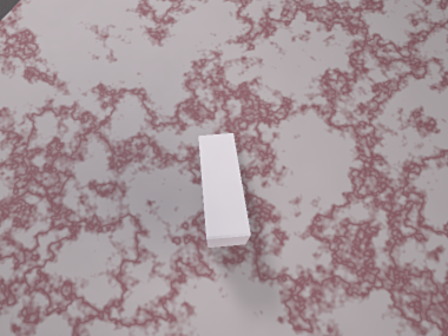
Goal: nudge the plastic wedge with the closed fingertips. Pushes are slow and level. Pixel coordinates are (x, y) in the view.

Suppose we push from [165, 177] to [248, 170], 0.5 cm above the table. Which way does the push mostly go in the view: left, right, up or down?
right

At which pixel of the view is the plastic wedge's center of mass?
[223, 200]

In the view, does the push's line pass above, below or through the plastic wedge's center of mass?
Above it

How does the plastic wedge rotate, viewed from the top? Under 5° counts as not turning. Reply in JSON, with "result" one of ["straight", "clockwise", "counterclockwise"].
{"result": "clockwise"}
